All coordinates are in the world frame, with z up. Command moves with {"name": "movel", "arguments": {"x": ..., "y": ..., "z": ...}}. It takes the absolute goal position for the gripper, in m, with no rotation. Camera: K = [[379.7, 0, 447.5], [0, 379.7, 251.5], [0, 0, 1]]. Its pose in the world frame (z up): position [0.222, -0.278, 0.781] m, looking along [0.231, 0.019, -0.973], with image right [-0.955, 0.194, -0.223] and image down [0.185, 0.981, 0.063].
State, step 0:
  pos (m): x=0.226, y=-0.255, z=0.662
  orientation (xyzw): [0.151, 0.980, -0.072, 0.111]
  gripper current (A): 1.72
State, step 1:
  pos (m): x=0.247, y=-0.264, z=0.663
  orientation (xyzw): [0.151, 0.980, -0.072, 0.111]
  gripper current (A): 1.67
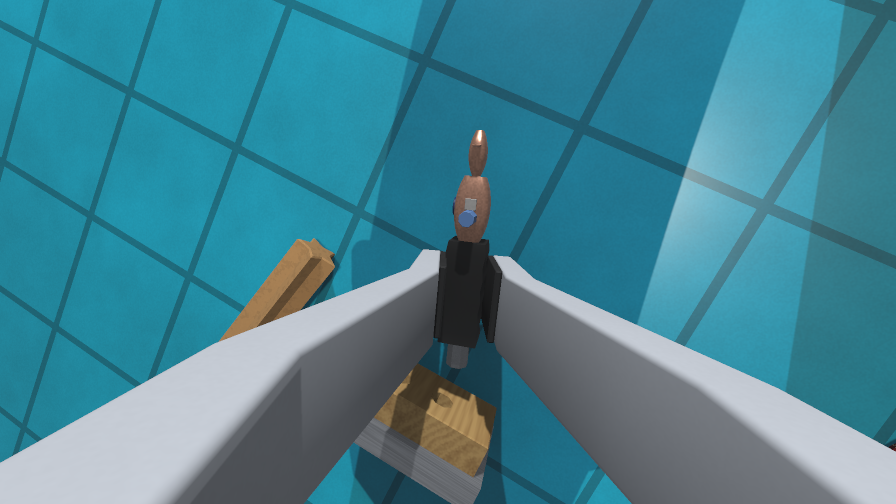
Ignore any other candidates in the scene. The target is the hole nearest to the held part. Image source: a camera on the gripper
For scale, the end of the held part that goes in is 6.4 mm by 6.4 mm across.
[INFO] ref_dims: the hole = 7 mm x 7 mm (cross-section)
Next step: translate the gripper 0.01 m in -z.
{"name": "movel", "arguments": {"x": 0.247, "y": -0.264, "z": 0.653}}
